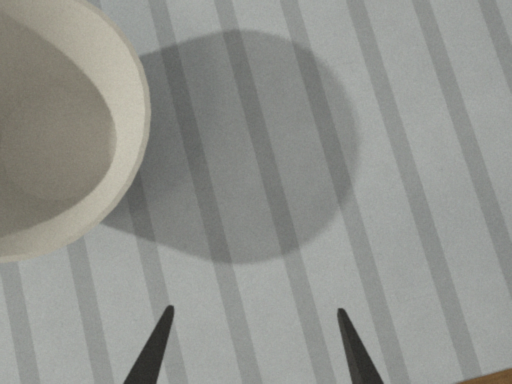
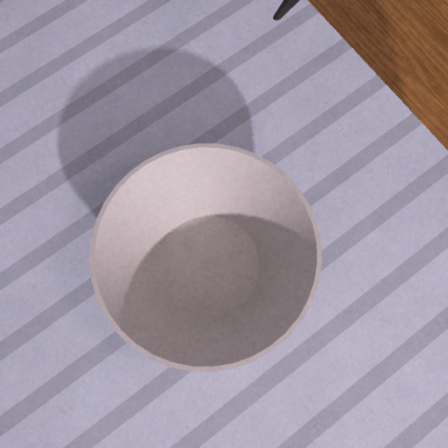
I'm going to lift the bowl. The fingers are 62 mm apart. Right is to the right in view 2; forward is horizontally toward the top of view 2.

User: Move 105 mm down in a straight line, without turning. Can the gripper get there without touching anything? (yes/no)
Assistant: yes
